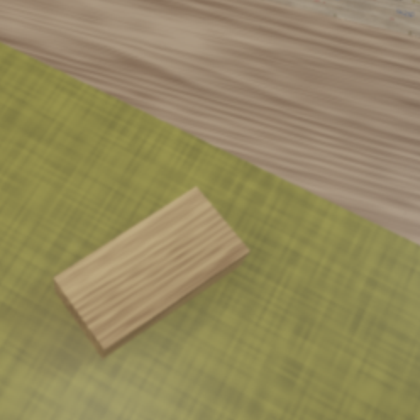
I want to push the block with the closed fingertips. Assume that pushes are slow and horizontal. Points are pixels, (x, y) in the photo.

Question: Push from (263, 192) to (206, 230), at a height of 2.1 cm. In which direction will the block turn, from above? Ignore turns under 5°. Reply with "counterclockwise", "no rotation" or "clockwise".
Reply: no rotation
